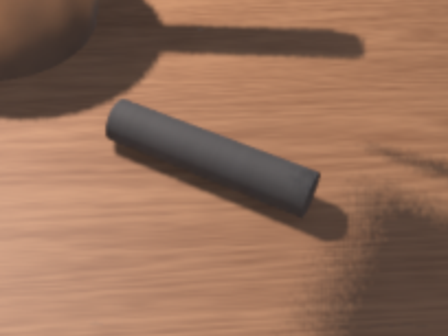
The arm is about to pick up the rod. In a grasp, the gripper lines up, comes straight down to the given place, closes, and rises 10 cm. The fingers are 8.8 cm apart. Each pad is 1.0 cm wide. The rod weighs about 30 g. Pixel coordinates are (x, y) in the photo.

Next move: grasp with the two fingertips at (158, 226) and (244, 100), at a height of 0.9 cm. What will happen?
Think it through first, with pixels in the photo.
Way in: clear.
The fingers overlap it by 1.2 cm from their tips.
Width at the pads: 2.0 cm
Once gripped, the pads press on it head-on.
Weight: about 30 g
Center of mass: (208, 155), 0.1 cm horizontally from the middle of where it's gripped
The pads can hold that.
Answer: It's held firmly, and lifts cleanly.
